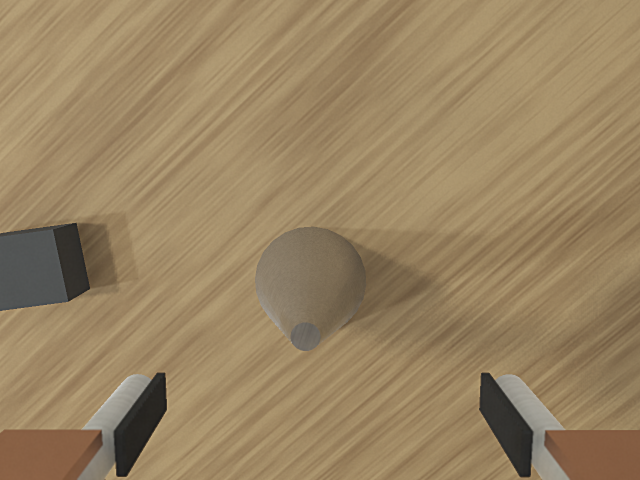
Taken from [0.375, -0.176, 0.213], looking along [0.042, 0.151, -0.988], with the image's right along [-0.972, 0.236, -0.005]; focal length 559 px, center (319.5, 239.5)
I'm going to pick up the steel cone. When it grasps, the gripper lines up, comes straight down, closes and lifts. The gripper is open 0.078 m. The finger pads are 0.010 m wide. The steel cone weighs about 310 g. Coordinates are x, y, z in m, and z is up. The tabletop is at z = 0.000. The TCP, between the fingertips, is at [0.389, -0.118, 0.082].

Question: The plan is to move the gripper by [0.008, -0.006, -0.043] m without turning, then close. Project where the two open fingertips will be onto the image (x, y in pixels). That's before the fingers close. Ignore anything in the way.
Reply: [174, 322] and [413, 322]

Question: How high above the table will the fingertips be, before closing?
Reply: 0.038 m

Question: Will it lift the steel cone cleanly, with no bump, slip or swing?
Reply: Yes

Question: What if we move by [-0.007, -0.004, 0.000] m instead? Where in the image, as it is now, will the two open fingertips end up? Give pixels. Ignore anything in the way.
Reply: [189, 368] and [503, 368]
